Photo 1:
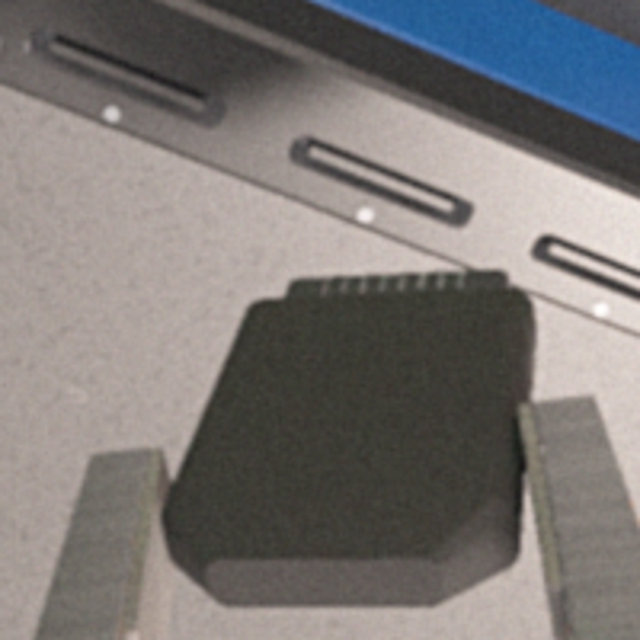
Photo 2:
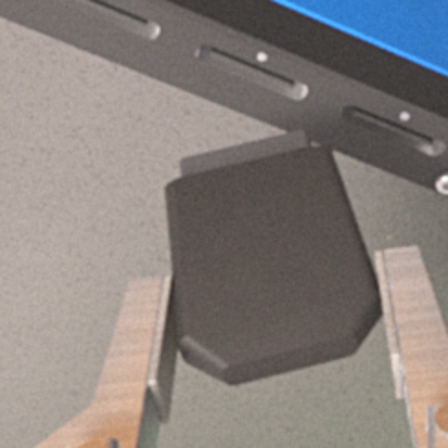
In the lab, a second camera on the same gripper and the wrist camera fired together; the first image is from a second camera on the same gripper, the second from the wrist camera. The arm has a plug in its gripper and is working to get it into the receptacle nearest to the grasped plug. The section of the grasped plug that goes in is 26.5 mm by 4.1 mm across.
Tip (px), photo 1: (397, 287)
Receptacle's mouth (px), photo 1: (382, 182)
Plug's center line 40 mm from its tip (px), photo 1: (340, 516)
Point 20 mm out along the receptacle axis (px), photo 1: (394, 260)
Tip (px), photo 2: (244, 150)
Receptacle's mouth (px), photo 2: (252, 72)
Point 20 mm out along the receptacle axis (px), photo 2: (245, 129)
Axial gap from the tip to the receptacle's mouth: 26.3 mm
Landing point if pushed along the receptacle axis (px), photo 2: (253, 73)
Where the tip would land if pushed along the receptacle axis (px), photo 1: (380, 181)
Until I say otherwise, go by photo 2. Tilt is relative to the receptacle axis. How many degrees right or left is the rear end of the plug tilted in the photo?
13° right.
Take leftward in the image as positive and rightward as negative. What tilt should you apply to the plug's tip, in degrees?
-13°
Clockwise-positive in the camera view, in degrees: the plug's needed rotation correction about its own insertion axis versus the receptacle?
34°
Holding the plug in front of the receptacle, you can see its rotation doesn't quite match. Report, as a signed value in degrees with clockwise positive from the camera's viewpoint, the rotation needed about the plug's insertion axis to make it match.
+34 degrees
